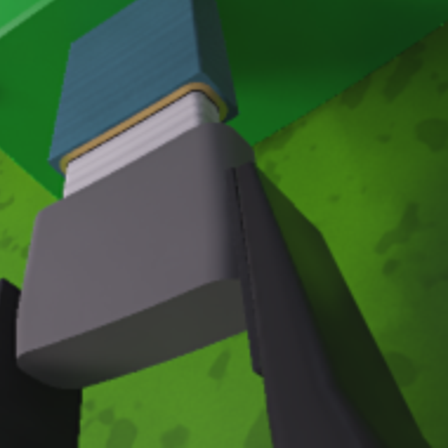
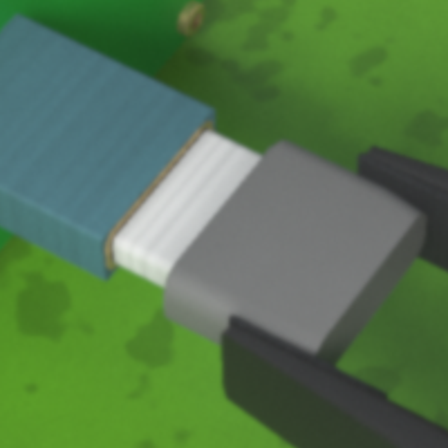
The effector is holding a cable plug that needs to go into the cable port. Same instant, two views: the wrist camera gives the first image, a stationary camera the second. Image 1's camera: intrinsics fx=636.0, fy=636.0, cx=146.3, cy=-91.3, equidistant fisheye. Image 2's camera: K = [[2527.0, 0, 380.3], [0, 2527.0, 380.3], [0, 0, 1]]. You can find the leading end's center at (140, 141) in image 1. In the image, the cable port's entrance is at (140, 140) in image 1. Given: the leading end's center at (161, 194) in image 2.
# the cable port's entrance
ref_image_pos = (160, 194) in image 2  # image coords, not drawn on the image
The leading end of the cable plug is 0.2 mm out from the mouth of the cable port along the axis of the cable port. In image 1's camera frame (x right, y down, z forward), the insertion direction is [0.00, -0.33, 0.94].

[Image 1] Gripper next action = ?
It's lined up and straight, so slide it straight in.
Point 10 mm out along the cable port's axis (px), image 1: (140, 193)
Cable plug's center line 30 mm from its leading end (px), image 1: (138, 332)
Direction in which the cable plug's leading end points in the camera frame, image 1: [0.00, -0.33, 0.94]
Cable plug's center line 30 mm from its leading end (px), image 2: (360, 294)
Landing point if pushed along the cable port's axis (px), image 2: (160, 194)
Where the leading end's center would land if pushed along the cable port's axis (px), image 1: (140, 140)

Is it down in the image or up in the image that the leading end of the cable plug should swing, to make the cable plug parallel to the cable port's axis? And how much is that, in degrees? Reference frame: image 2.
0 degrees

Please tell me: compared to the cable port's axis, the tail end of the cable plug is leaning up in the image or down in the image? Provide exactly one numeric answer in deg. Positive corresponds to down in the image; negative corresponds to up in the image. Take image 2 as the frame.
0
